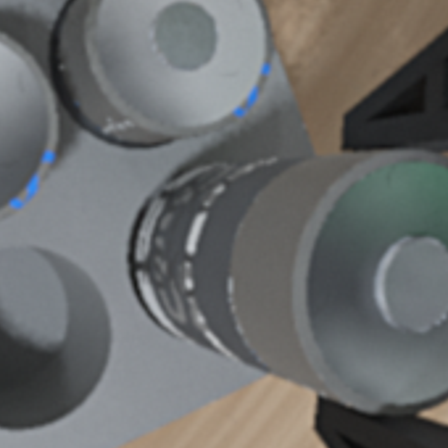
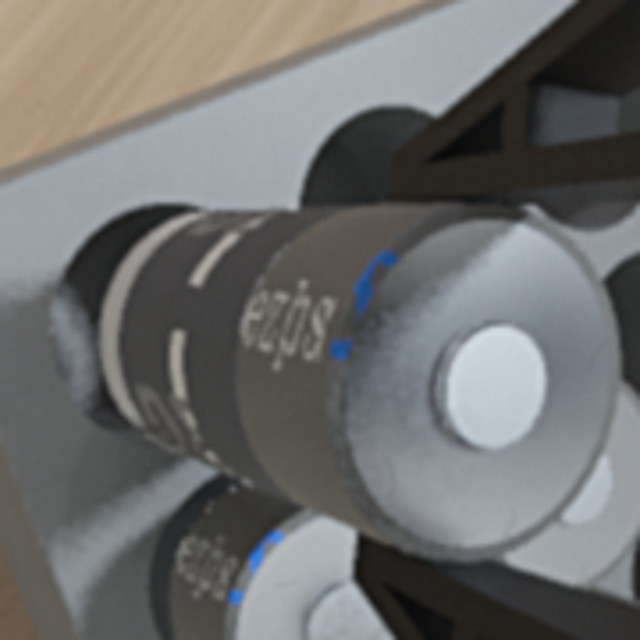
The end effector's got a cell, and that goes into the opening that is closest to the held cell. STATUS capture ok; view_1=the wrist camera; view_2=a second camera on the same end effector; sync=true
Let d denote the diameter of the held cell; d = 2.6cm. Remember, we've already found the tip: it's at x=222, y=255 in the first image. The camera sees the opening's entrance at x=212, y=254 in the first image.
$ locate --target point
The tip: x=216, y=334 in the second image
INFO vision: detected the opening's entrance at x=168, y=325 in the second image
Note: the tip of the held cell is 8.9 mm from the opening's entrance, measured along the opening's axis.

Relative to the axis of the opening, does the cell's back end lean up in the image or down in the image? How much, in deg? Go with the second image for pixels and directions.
0.0°
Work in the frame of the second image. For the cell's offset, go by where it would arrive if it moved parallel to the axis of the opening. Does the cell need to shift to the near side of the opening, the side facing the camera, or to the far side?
near
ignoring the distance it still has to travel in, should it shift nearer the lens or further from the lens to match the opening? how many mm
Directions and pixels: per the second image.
nearer the lens, 2.1 mm
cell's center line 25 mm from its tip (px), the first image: x=299, y=267
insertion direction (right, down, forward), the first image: [-0.18, 0.06, 0.98]
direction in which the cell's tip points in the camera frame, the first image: [-0.18, 0.06, 0.98]
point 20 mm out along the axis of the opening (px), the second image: x=241, y=339
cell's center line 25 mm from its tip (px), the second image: x=326, y=355
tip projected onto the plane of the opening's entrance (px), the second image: x=185, y=328
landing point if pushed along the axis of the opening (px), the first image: x=200, y=252
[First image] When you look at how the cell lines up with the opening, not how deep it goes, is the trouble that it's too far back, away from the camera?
No
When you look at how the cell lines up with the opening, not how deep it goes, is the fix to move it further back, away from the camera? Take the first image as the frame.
Yes
